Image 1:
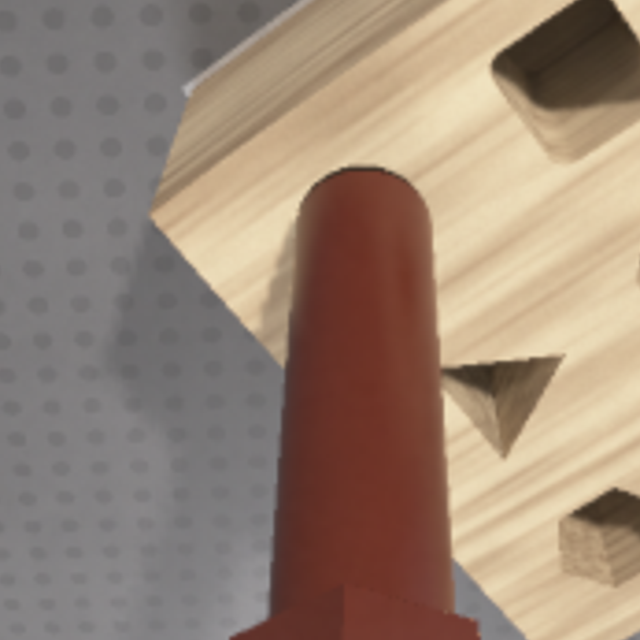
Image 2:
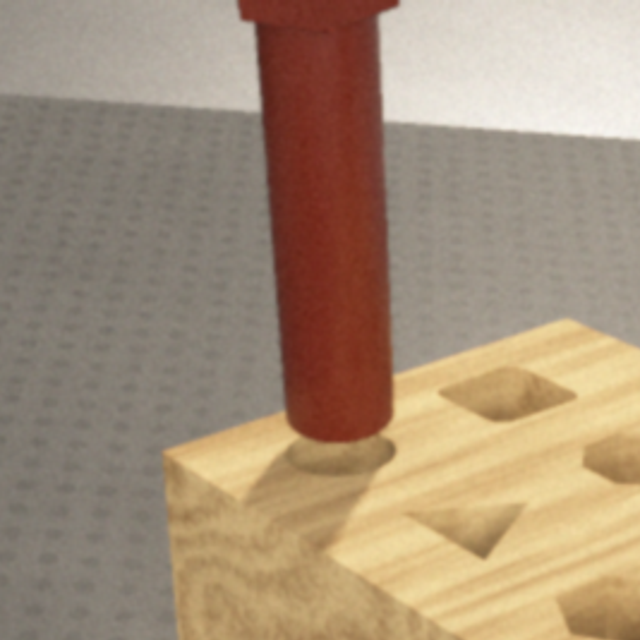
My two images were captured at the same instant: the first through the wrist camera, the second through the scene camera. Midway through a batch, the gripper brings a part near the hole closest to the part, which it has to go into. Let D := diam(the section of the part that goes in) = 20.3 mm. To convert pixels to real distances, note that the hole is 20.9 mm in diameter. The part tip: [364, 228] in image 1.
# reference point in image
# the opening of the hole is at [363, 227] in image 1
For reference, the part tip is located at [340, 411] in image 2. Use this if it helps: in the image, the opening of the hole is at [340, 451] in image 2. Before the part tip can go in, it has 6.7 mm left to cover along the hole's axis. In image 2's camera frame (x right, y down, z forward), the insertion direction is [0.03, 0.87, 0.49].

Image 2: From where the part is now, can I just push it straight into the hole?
Not yet. Swing the part's back end 10° further from the camera, pivoting on its tip. Shift the part 3.0 mm nearer to the camera. Then guide it straight in.
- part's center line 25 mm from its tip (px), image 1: [363, 334]
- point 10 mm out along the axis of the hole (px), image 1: [363, 255]
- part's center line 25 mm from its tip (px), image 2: [333, 295]
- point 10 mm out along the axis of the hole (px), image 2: [338, 402]
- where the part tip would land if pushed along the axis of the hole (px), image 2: [341, 444]
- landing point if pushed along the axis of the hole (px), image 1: [363, 209]

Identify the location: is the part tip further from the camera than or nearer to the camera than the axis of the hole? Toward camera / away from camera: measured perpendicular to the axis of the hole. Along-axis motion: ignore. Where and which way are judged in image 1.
nearer
